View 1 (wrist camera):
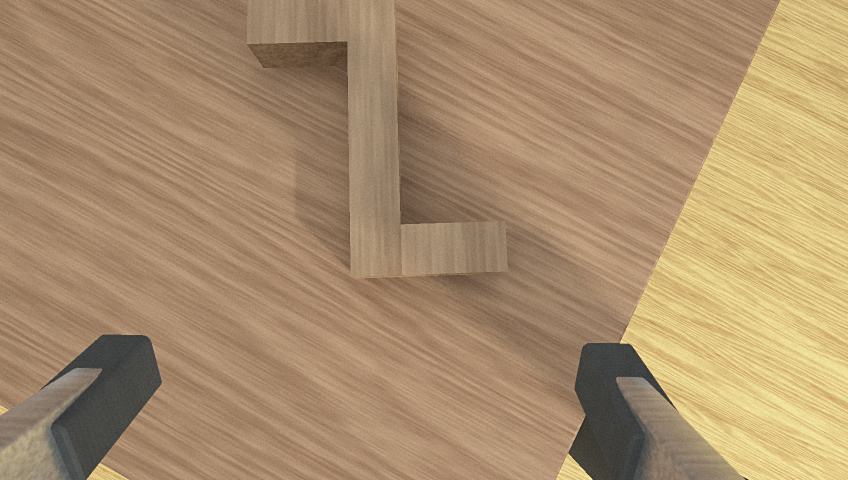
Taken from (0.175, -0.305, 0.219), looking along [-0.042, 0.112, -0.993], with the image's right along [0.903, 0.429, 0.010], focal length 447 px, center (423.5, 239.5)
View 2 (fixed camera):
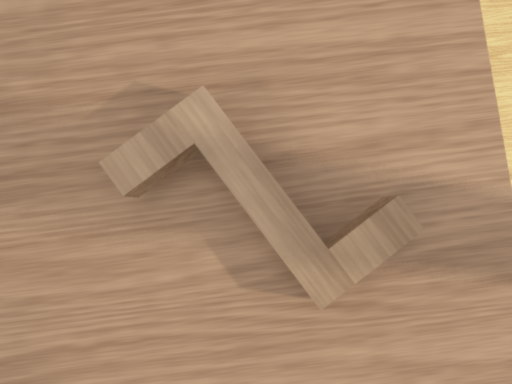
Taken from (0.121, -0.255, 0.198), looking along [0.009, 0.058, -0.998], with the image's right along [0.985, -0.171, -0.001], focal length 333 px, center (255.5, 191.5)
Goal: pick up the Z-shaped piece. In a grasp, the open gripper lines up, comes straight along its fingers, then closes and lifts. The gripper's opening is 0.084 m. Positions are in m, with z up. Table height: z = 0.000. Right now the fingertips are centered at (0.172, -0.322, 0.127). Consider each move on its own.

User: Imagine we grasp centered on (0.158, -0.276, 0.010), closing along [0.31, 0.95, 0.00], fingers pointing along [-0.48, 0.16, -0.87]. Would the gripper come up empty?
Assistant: No

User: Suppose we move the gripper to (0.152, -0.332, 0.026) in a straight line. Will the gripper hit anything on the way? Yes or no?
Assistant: No

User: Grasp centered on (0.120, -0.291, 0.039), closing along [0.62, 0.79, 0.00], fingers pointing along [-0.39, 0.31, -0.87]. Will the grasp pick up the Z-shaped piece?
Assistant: No

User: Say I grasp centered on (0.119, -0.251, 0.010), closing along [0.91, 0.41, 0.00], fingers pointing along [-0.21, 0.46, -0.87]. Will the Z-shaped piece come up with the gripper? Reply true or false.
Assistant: true

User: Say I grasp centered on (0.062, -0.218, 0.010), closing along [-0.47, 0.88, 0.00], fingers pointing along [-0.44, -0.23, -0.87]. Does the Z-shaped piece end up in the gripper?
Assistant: Yes.

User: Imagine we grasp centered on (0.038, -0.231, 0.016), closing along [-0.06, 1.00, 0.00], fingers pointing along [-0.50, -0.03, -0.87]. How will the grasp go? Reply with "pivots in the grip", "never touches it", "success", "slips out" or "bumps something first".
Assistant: slips out

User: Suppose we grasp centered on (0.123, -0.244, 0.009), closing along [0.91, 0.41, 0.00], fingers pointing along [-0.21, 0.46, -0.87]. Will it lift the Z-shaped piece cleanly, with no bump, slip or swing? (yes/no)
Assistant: yes
